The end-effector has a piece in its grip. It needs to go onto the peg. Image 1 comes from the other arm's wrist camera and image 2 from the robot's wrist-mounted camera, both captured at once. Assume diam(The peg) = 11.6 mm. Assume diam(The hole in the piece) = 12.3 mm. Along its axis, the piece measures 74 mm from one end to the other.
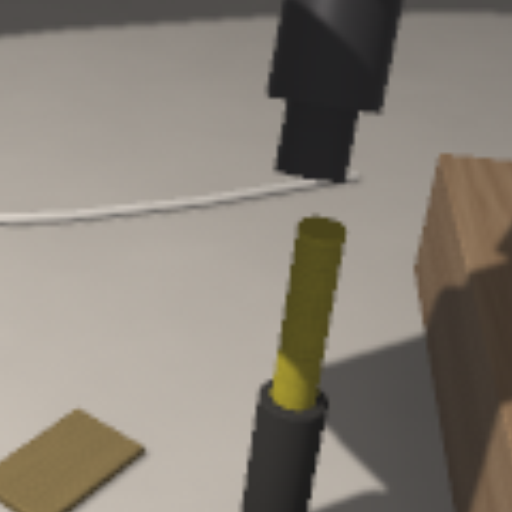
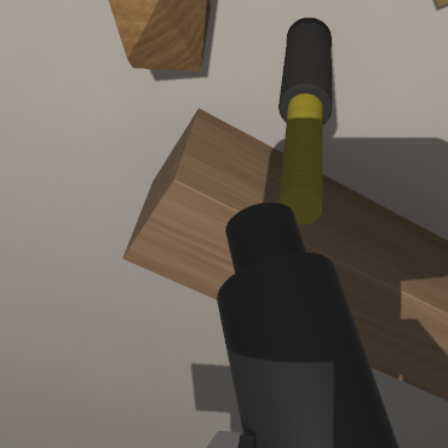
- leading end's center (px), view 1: (309,177)
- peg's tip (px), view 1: (322,228)
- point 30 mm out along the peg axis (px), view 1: (341,113)
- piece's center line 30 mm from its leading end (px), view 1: (334,41)
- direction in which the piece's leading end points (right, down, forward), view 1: [-0.16, 0.98, 0.12]
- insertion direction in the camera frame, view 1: [-0.03, 0.87, 0.49]
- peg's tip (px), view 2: (300,208)
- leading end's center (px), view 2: (260,223)
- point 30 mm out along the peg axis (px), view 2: (295,296)
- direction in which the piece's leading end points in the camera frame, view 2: [-0.27, -0.73, 0.63]
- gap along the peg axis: 19.8 mm
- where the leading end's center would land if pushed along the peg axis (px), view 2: (267,170)
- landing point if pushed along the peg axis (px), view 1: (297,253)
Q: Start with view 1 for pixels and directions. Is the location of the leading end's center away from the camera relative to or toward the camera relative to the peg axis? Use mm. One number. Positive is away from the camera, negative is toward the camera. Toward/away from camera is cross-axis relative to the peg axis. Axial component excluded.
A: -13.8
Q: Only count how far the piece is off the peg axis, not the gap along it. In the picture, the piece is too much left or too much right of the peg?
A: Too much left
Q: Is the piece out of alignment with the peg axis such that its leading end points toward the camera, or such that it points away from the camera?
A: toward
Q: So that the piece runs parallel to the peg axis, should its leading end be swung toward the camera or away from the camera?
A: away
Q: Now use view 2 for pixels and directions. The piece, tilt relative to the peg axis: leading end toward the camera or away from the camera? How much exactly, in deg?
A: toward, 14 degrees
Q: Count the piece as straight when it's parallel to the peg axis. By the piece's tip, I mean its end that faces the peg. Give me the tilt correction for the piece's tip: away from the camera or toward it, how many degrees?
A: Away from the camera, 14°
